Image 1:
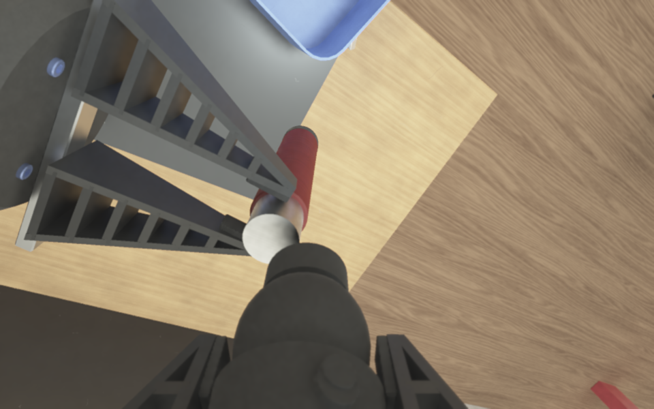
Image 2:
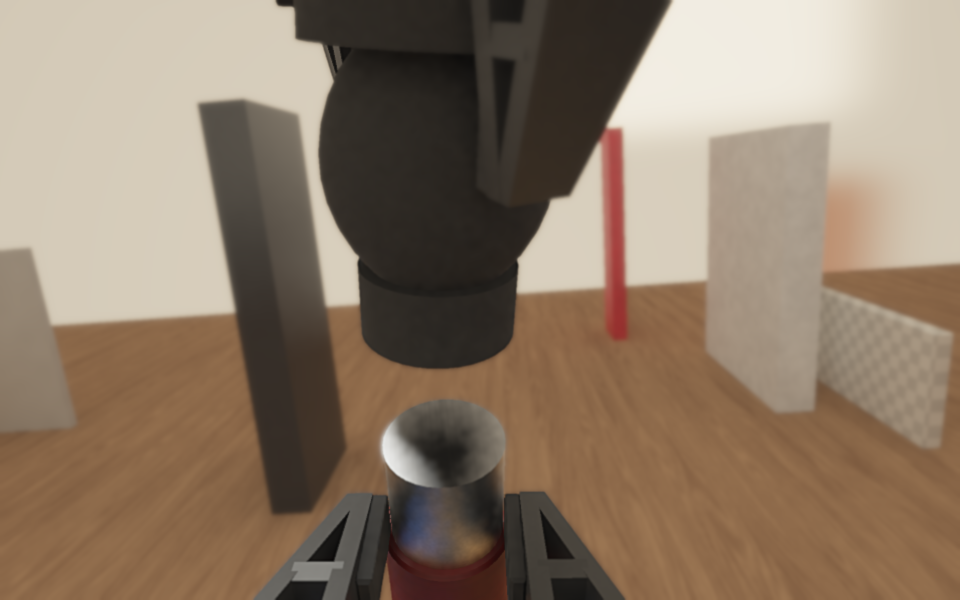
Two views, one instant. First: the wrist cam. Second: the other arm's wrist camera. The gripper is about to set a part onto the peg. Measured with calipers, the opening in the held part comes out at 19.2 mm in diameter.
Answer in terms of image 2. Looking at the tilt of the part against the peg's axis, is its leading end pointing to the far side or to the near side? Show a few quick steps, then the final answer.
If it were straight, the part would be seen about 57° from end-on
It's seen about 60° from end-on
Its back end leans 60 - 57 = 3° to the far side, so its leading end points to the near side
=> Near side
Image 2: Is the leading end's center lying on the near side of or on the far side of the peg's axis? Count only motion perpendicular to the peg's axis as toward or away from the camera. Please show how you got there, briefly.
Image 2: leading end at (438, 327), peg at (444, 439)
Image 1: leading end at (307, 275), peg at (271, 239)
Let g be the gap along the axis, d the offset away from image 2's camera, and s the offset to the right in image 2
s ≈ -0.2 mm
In image 2 it looks 17.5 mm out along the axis: 0.72 g + 0.69 d = 17.5
In image 1 it looks 13.5 mm across the axis (right is positive): 0.99 d - 0.16 s = 13.5
Solving: g = 11.3 mm, d = 13.6 mm
=> Far side
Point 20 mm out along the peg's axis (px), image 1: (260, 275)
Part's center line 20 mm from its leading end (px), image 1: (303, 324)
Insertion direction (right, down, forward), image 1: [0.02, -0.41, 0.91]
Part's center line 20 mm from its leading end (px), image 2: (439, 208)
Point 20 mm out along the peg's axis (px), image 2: (439, 327)
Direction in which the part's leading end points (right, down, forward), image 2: [-0.04, 0.89, 0.46]
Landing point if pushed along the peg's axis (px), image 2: (440, 382)
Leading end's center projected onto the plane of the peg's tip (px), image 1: (309, 256)
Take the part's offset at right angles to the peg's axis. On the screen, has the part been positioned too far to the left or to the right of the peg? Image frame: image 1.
It has been positioned too far to the right.
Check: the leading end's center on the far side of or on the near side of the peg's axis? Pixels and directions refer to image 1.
Far side
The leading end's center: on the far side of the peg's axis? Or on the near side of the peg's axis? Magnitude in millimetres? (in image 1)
3.3 mm to the far side
